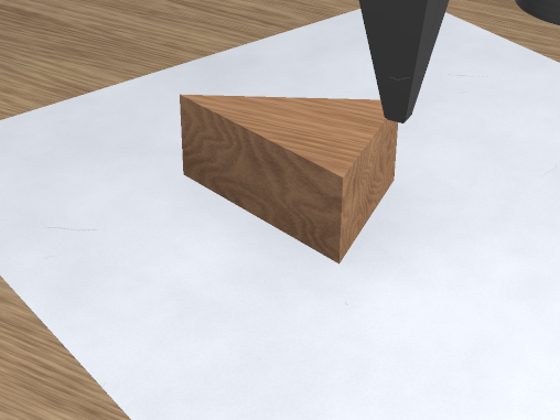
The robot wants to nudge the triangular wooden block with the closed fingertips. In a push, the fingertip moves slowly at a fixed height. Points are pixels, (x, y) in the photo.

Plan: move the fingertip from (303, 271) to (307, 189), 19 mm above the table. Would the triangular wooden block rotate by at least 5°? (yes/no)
yes
